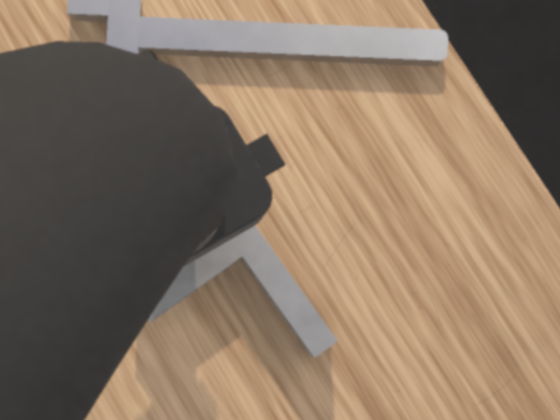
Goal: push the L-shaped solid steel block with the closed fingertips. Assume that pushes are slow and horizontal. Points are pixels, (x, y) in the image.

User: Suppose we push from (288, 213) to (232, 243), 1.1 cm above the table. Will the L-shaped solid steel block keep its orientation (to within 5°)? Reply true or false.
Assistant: false
